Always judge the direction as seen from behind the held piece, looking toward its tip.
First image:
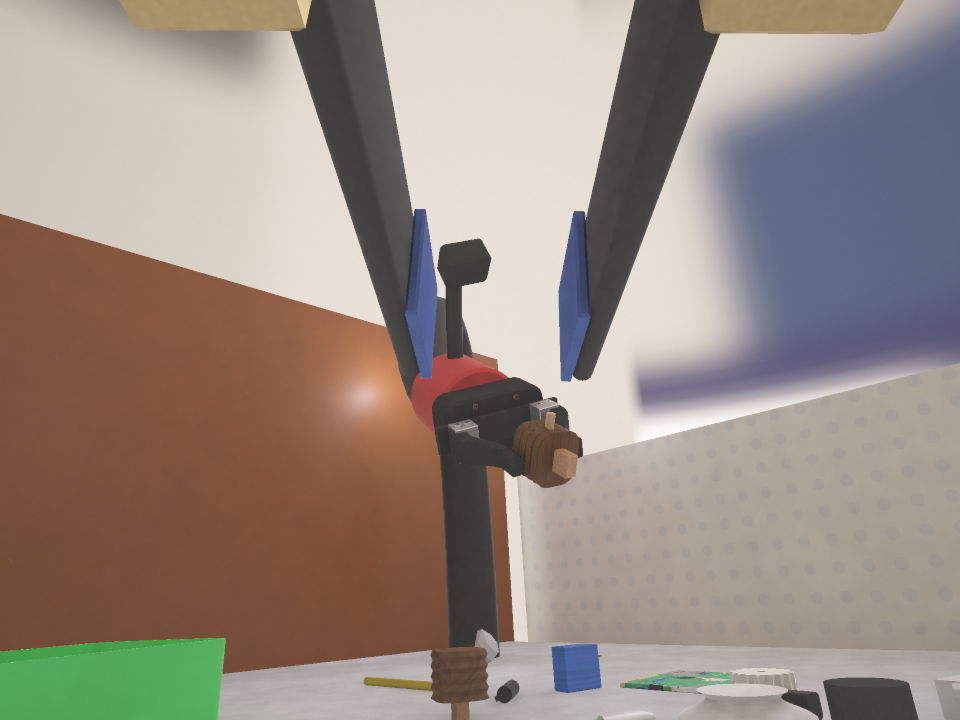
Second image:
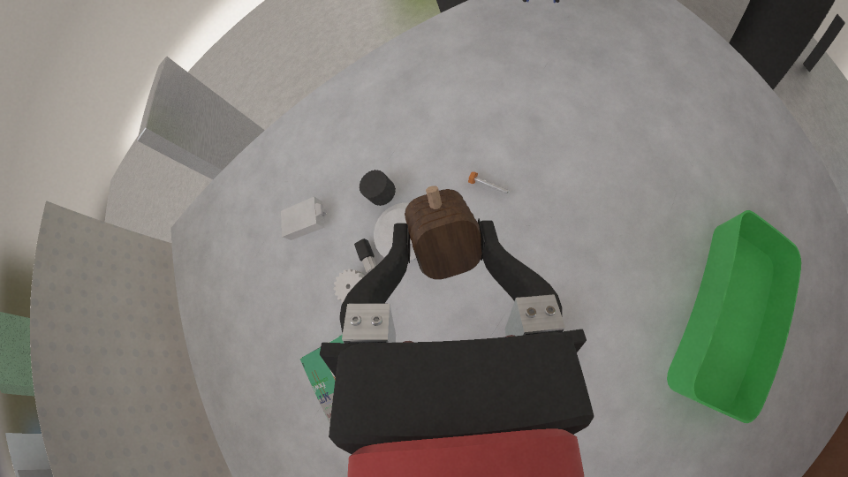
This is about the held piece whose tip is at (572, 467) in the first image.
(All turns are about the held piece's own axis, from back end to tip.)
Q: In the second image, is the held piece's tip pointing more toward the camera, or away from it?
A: Away
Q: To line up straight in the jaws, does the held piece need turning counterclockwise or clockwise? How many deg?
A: Clockwise, 11 deg
